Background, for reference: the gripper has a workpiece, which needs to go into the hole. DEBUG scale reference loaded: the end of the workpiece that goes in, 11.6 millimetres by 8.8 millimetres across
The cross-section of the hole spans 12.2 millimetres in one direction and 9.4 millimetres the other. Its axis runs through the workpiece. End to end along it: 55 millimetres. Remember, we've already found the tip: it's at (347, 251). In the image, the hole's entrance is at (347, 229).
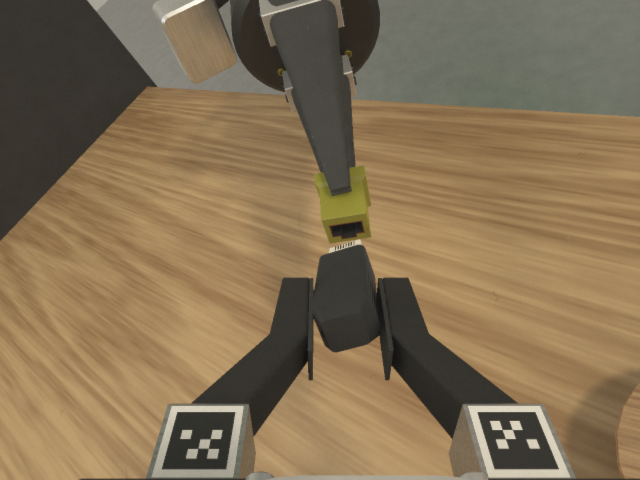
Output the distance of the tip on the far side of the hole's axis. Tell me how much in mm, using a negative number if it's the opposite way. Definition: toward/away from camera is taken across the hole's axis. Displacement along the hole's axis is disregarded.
-4.0
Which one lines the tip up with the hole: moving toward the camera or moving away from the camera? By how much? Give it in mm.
Away, 4.0 mm
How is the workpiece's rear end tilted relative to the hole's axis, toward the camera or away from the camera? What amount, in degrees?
Toward, 34°
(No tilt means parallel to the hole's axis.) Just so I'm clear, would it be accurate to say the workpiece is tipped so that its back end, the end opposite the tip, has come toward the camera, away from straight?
Yes
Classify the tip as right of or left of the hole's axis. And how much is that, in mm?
Left, 0.5 mm
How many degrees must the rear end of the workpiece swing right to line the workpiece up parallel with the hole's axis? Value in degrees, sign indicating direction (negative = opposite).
+2
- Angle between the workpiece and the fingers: 16°
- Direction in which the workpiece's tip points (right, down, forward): [0.06, -0.36, 0.93]
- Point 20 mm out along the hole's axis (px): (350, 273)
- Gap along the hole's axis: 13.1 mm
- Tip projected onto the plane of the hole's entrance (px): (345, 223)
